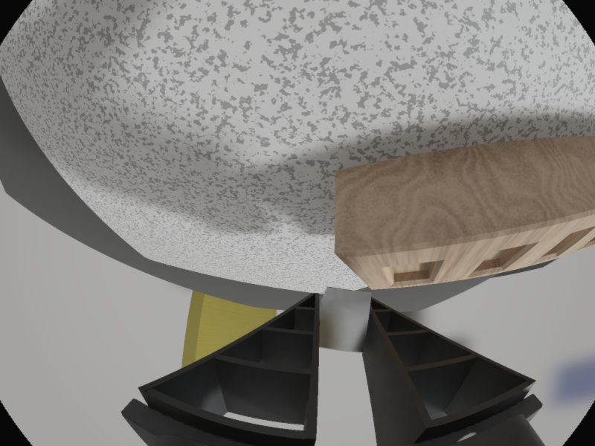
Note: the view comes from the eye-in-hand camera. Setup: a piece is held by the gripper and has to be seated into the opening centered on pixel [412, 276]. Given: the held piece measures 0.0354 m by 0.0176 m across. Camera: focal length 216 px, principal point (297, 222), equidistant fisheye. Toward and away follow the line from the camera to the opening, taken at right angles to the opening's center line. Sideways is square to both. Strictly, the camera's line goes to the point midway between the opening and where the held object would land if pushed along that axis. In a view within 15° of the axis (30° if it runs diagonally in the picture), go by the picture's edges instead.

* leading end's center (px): (342, 296)
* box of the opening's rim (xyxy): [387, 262, 438, 285]
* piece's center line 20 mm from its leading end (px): (335, 339)
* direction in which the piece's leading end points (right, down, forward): [0.20, -0.87, 0.45]
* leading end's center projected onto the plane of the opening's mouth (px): (343, 282)
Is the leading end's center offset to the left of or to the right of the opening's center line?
left
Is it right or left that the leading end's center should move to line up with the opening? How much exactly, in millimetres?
right, 31 mm
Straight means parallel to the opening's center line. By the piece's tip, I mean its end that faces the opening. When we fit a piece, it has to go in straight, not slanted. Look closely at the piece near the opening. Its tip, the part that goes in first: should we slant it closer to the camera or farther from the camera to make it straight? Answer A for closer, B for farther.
A
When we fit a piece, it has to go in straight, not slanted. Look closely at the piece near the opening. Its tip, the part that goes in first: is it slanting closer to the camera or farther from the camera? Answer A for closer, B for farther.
B
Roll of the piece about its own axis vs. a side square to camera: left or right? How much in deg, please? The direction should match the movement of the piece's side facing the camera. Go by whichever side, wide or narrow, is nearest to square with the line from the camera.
right, 7°
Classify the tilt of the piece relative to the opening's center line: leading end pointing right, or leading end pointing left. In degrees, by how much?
right, 6°
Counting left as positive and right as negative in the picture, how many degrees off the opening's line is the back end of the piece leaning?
6°
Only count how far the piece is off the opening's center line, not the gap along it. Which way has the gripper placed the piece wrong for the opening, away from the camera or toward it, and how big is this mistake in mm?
Away from the camera, 6 mm.
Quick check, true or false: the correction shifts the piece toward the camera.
True
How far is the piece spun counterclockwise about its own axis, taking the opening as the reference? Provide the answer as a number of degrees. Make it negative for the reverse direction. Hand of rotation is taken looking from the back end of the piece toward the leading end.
-25
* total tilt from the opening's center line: 6°
